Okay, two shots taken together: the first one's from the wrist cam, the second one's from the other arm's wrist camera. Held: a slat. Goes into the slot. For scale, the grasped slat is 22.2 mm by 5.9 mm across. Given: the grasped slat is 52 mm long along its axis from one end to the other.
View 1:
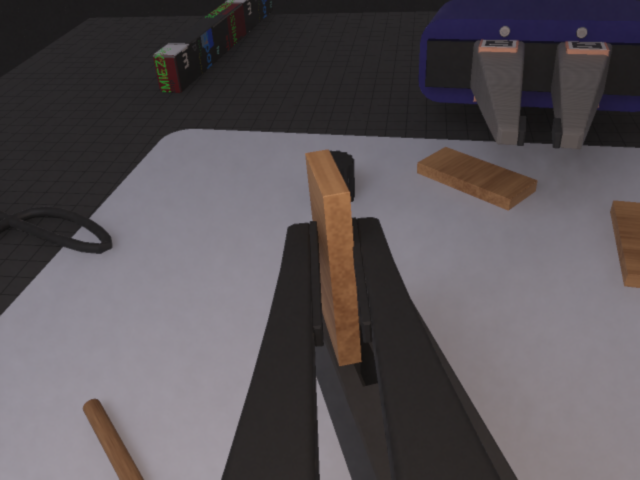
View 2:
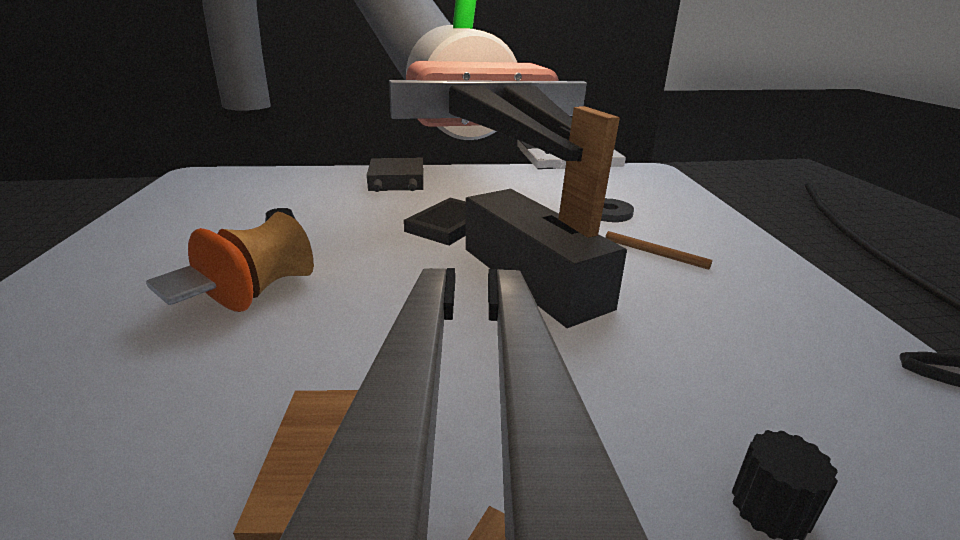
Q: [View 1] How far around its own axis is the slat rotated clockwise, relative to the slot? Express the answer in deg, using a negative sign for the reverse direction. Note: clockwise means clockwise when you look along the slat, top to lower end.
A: 3
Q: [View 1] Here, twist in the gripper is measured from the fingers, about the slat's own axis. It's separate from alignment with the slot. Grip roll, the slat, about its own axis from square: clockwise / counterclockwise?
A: Counterclockwise
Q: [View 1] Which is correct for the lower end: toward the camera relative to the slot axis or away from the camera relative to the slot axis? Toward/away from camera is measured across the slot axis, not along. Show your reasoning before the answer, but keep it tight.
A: View 1: lower end at (340, 336), slot at (361, 353)
View 2: lower end at (577, 227), slot at (561, 224)
Let g be the gap along the axis, d the offset away from view 1's camera, and s the offset to the right in view 1
s ≈ -5.4 mm
In view 1 it looks 4.6 mm out along the axis: 0.7 g + 0.71 d + 0.02 s = 4.6
In view 2 it looks -0.8 mm out along the axis: 0.92 g - 0.35 d - 0.17 s = -0.8
Solving: g = 0.5 mm, d = 6.2 mm
Final answer: Away
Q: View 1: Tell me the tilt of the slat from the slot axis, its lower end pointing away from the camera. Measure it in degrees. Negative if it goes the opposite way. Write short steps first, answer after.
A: If it were straight, the slat would be seen about 46° from end-on
It's seen about 47° from end-on
Its top leans 47 - 46 = 1° away from the camera, so its lower end points toward the camera
Final answer: -1
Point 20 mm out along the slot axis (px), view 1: (360, 296)
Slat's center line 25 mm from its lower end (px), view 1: (334, 264)
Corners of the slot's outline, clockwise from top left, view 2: (541, 217), (551, 215), (582, 231), (571, 234)
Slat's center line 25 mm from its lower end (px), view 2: (585, 175)
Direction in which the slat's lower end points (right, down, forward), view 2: [-0.05, 0.88, 0.48]
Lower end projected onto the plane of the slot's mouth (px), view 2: (577, 228)
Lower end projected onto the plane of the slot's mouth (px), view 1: (341, 337)
